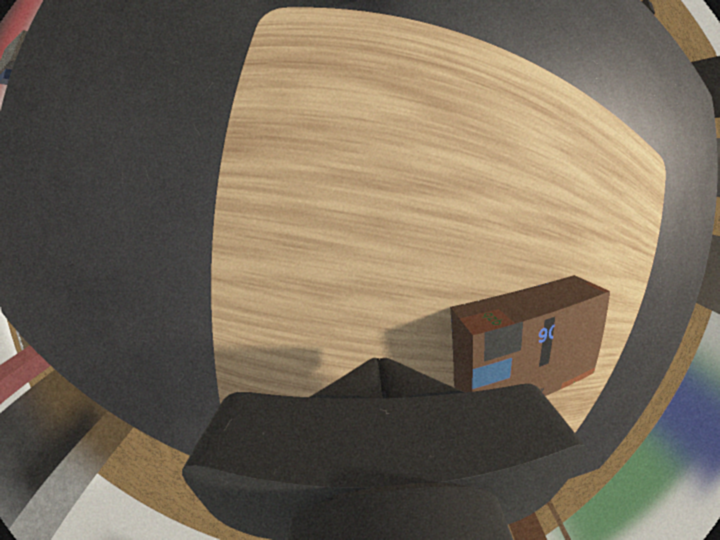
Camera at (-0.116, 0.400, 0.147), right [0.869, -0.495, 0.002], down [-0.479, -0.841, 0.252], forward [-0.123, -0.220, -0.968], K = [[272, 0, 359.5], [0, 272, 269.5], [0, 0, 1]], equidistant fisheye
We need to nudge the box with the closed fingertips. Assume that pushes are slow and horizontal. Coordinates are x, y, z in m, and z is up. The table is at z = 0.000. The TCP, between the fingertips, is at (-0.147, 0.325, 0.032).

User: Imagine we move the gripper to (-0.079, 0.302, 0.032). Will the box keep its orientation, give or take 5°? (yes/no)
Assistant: no

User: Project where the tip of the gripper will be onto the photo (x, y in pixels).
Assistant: (509, 335)

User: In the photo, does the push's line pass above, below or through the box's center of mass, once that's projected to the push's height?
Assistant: Above it
